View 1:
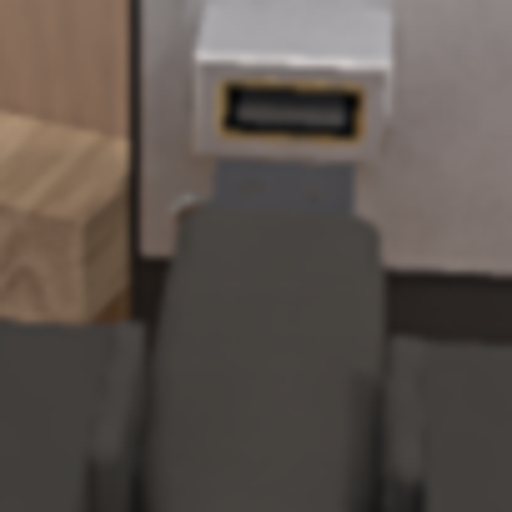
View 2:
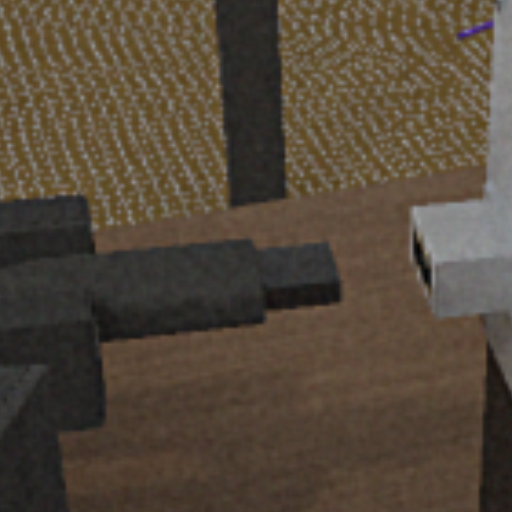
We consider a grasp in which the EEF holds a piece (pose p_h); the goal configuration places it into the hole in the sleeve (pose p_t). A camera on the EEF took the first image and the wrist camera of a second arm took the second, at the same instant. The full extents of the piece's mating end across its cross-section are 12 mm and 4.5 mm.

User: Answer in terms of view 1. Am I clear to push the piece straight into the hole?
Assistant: Yes. It's lined up and straight, so push it straight in.

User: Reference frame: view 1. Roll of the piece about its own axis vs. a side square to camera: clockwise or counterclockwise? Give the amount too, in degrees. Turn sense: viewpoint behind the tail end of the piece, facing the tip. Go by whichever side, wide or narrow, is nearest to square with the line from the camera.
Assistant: 2 degrees counterclockwise

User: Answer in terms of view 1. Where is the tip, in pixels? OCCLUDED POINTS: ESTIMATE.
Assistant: (284, 183)

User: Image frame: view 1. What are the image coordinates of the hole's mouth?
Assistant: (290, 111)

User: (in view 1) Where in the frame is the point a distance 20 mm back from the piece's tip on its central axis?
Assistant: (274, 302)

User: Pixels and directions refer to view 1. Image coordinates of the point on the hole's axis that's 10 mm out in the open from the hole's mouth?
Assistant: (286, 160)

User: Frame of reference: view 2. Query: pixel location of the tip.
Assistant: (335, 271)

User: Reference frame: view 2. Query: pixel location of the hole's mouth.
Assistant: (422, 261)

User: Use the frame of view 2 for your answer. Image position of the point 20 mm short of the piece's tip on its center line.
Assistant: (207, 285)

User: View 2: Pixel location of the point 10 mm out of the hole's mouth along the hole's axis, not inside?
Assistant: (361, 268)

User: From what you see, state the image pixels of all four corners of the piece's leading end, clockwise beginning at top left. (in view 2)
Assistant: (328, 240), (341, 279), (342, 304), (329, 264)

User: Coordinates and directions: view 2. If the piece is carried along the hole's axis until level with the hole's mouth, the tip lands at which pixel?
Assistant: (422, 262)

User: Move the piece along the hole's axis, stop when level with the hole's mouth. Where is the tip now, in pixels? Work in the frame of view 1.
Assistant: (290, 113)
